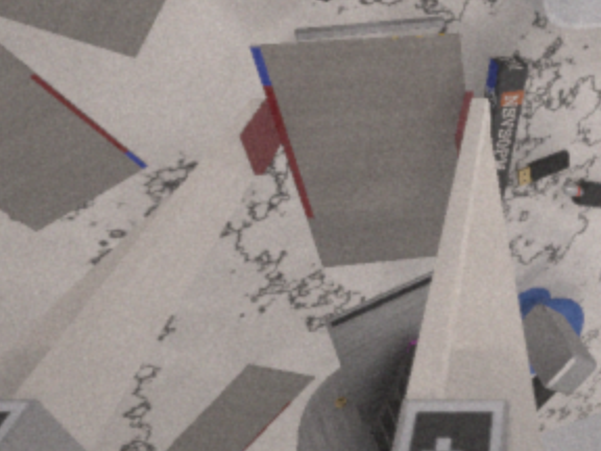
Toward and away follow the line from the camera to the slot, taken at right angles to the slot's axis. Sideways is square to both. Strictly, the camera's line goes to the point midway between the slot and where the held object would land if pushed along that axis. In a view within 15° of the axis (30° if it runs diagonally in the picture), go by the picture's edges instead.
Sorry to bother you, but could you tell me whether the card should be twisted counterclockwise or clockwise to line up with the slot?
Counterclockwise
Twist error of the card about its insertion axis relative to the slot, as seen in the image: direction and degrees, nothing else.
clockwise 24°
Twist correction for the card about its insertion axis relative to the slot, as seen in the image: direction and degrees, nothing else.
counterclockwise 24°
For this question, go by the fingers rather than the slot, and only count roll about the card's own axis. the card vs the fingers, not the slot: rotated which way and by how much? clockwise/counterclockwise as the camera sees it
counterclockwise, 8°
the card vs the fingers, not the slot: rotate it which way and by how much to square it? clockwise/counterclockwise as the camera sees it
clockwise, 8°
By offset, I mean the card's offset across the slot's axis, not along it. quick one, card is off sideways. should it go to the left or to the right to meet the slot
to the left
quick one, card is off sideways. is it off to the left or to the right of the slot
to the right
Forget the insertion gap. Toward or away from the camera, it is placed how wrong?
Too much toward the camera
